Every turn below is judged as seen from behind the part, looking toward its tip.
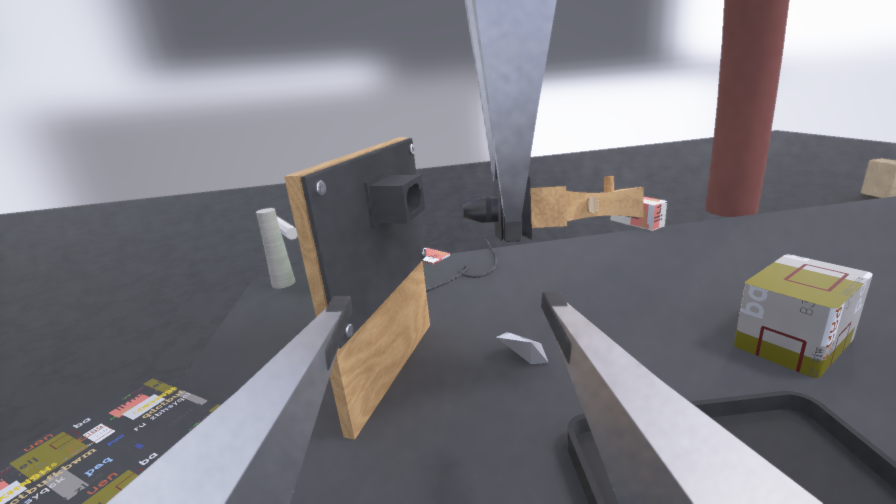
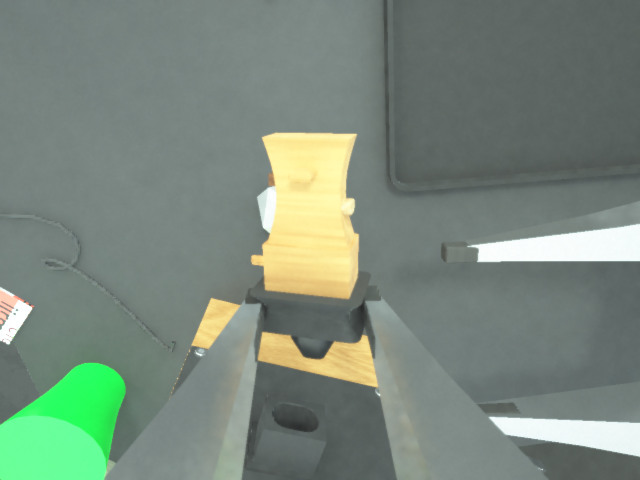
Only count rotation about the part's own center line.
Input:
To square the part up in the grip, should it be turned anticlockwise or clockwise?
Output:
Anticlockwise
